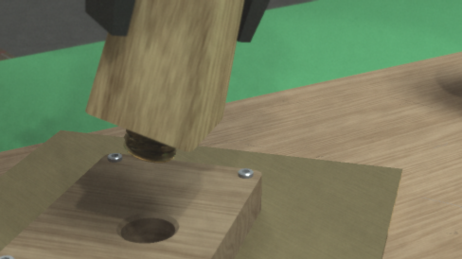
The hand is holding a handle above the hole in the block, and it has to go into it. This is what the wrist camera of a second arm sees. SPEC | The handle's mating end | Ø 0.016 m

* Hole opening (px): (147, 227)
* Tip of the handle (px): (149, 150)
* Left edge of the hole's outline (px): (120, 229)
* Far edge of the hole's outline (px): (147, 214)
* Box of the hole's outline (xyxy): [120, 214, 175, 241]
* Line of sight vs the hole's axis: 61°
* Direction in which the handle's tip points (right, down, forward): [-0.26, 0.81, 0.53]
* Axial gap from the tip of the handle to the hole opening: 26.6 mm
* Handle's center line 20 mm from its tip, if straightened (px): (144, 84)
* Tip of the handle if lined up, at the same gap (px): (142, 149)
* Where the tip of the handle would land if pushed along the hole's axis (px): (154, 229)

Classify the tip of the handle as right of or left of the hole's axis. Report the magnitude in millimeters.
2.0 mm right

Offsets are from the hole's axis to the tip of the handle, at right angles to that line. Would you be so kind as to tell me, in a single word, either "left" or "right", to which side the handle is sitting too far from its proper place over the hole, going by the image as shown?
right

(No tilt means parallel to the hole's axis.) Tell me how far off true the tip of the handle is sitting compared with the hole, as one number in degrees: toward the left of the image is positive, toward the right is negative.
15°

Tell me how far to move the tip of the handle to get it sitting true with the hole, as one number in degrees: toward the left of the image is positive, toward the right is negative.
-15°

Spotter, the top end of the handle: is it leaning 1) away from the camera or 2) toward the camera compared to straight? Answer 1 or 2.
2
